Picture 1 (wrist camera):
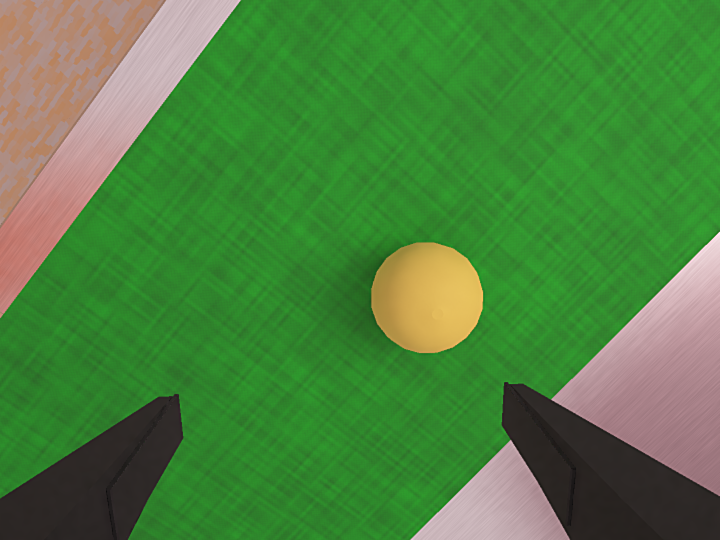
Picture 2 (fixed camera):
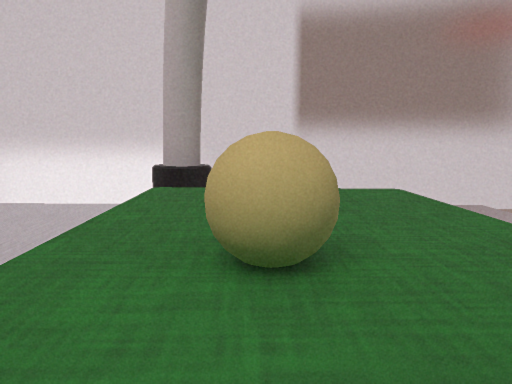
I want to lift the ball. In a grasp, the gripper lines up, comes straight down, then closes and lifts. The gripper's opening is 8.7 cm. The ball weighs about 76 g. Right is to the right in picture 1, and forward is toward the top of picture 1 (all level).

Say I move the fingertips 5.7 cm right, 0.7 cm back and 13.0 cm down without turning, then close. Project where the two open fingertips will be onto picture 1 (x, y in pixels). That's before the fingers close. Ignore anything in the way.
(366, 302) and (521, 298)

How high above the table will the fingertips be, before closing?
3.9 cm

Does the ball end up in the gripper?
Yes.

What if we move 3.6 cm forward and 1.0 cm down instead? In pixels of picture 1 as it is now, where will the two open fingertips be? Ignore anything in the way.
(182, 274) and (498, 266)

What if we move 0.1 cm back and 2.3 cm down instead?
(206, 379) and (477, 369)

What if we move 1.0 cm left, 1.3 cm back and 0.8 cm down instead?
(158, 443) and (457, 431)

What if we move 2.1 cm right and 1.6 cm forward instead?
(258, 360) and (583, 349)

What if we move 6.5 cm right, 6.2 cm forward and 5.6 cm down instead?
(400, 176) and (633, 172)

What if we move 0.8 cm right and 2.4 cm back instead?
(218, 492) and (525, 478)

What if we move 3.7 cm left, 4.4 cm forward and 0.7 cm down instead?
(28, 249) and (365, 242)
